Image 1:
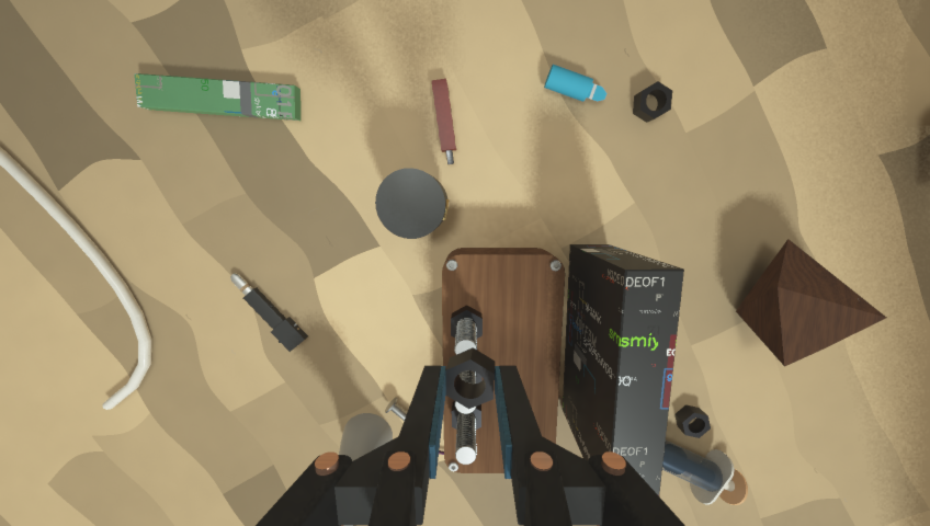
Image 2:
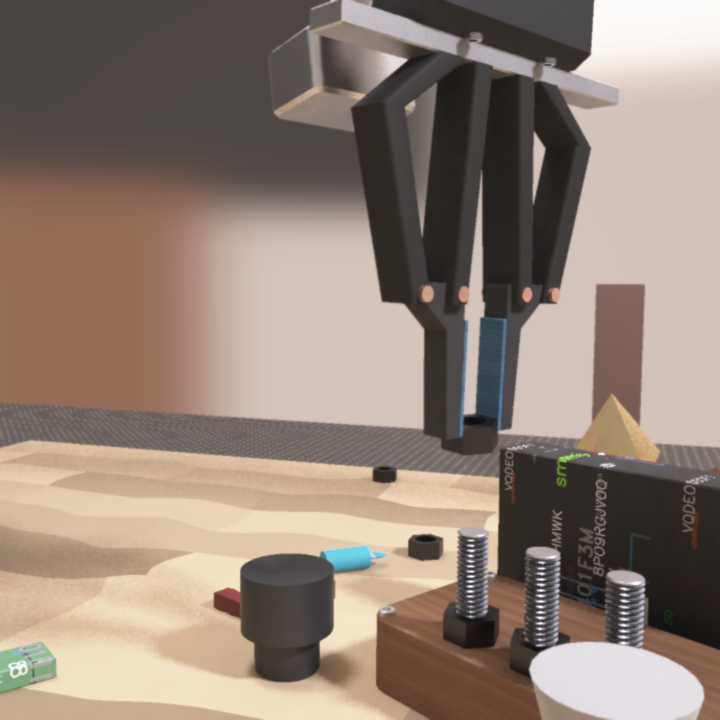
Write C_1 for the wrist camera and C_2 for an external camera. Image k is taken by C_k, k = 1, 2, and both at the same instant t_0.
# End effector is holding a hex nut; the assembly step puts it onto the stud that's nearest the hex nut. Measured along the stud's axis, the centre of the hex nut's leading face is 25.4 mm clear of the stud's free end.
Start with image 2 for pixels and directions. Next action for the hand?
Tilt the hex nut's rear end 6° away from the camera, pivoting on its leading end. Shift the hex nut 1.5 mm right and 4.7 mm towards the camera. Then guide it straight on.

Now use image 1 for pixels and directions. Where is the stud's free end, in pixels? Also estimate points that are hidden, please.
(465,349)

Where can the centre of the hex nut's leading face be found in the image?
(472,370)

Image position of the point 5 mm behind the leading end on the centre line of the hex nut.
(470,378)

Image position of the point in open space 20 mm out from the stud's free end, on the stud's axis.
(465,373)

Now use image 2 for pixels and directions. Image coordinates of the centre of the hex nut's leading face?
(469,447)

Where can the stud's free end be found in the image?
(473,530)

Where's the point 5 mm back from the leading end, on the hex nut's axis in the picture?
(469,431)

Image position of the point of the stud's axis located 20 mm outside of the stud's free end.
(474,467)

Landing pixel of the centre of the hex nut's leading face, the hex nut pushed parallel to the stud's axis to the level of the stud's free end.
(468,526)

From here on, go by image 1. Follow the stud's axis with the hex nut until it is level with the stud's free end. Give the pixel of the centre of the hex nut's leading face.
(471,340)

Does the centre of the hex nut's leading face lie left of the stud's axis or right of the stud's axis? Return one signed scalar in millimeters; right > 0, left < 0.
2.5
